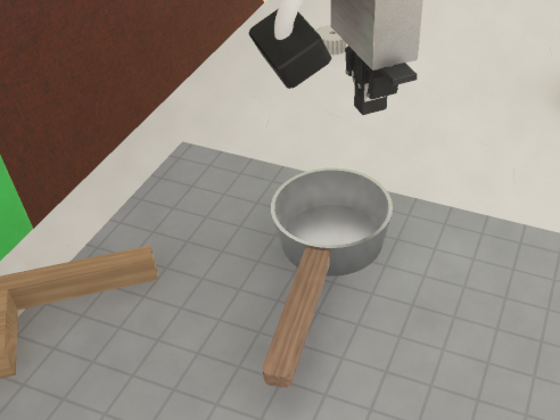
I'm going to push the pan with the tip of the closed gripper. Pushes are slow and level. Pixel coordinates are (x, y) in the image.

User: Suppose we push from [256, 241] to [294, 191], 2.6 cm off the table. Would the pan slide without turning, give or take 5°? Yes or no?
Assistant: No
